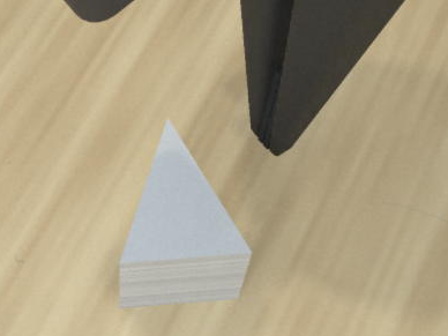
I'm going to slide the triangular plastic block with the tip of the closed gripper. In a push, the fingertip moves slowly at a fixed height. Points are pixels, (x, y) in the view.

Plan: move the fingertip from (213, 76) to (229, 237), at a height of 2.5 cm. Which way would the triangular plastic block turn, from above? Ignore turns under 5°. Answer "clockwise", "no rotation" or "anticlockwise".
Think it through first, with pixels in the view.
In the view, it goes mostly down.
The center of mass is at (176, 235). Projected to the push's height, it's at (178, 219).
The push's line passes right of the center of mass.
Pushing down, right of the center of mass, turns it clockwise.
Answer: clockwise
